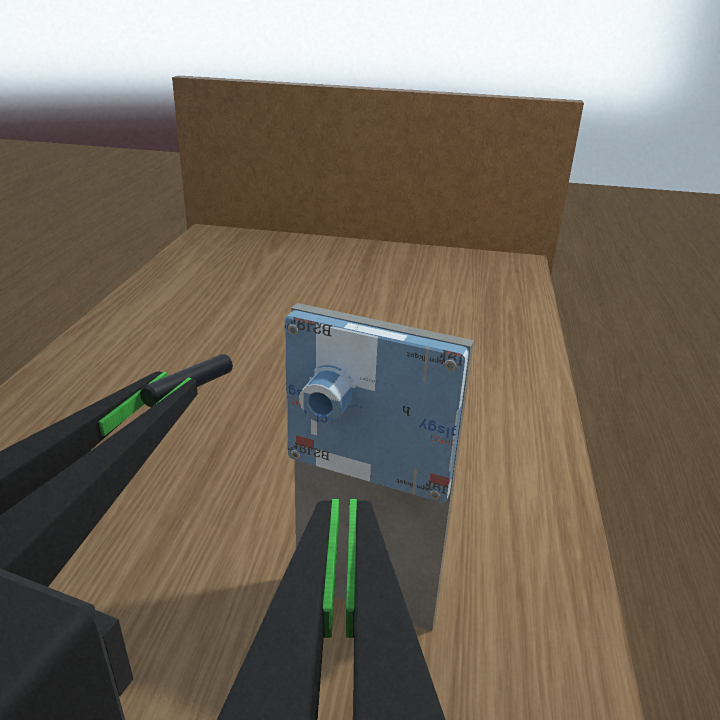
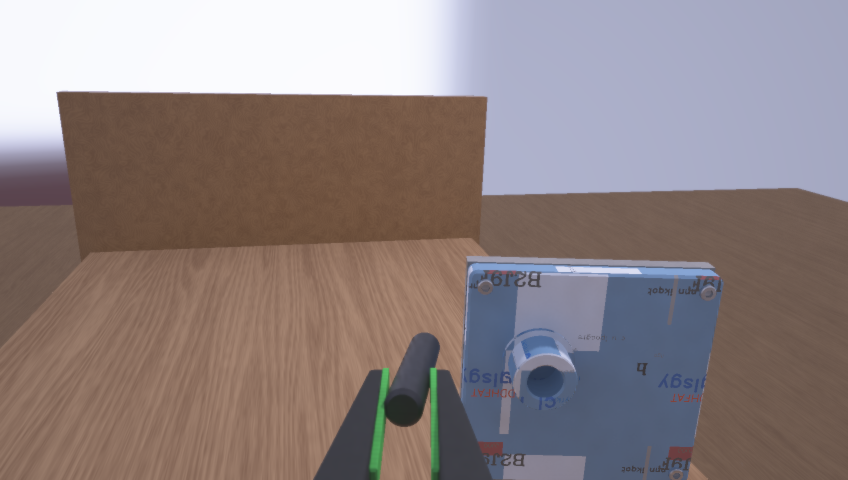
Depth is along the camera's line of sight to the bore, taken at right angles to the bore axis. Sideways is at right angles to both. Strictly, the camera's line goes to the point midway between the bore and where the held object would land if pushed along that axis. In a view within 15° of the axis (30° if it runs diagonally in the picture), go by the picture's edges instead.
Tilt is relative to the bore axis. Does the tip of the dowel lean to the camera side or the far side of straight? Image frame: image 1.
It leans to the far side, by 4°.

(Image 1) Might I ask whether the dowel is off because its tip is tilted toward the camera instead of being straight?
No

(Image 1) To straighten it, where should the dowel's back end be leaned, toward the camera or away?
It should be leaned away from the camera.

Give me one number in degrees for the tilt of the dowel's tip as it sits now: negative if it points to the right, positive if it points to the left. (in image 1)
-11°

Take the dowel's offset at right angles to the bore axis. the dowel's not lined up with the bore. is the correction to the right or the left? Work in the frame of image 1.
to the right

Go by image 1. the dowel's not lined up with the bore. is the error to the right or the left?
to the left
